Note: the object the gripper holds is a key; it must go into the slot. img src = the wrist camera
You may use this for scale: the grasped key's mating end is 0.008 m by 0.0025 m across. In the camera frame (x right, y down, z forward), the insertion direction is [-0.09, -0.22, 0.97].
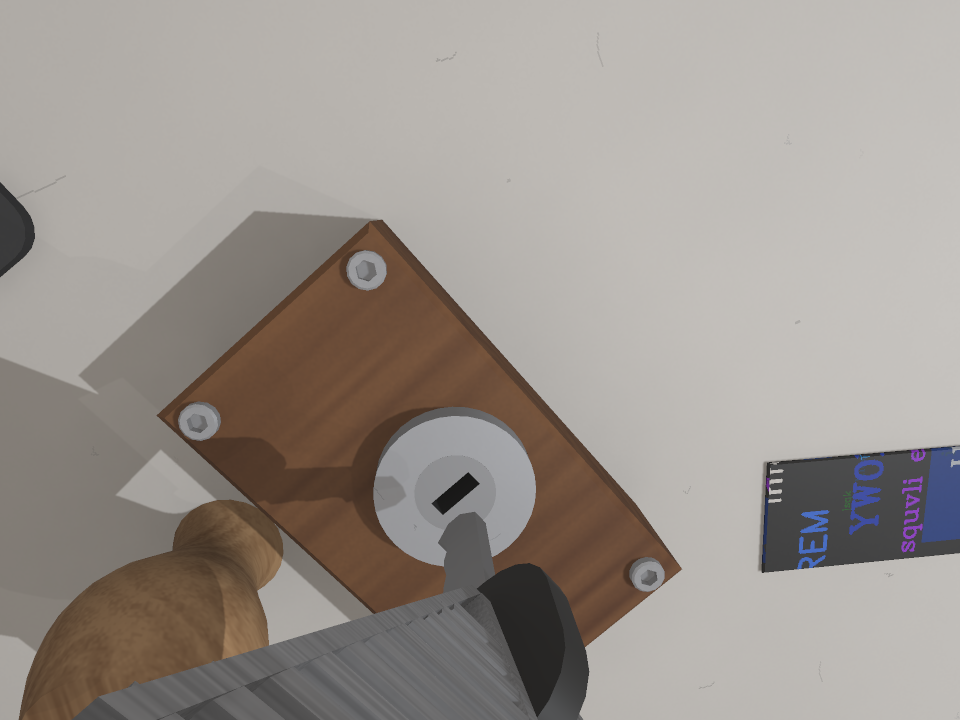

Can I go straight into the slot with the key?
Yes. It's lined up and straight, so push it straight in.
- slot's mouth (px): [455, 493]
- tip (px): [459, 524]
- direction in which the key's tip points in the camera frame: [-0.09, -0.22, 0.97]
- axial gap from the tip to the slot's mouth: 11.4 mm
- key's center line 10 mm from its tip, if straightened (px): [462, 558]
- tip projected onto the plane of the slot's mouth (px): [456, 492]
